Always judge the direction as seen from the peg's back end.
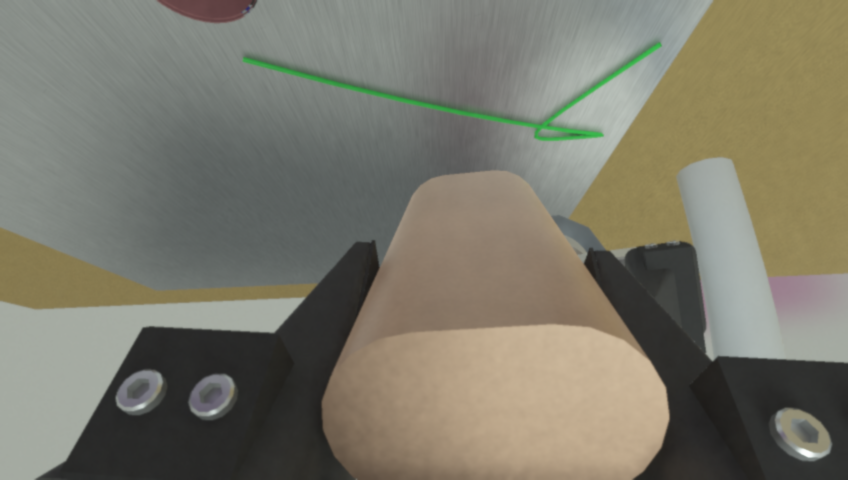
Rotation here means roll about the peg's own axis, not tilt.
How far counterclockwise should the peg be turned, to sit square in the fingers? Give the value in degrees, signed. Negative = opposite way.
-7
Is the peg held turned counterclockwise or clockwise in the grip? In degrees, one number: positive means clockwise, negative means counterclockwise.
-7
